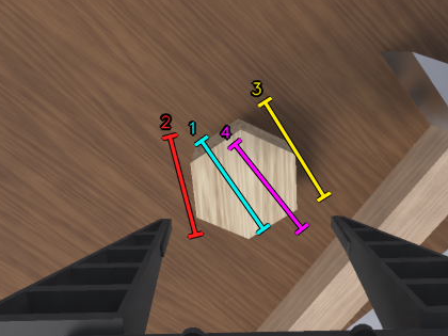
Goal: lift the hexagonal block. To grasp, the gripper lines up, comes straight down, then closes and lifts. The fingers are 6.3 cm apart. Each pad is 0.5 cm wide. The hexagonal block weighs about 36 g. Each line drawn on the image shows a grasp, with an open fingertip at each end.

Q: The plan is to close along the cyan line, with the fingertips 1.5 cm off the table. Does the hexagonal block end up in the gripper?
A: Yes.
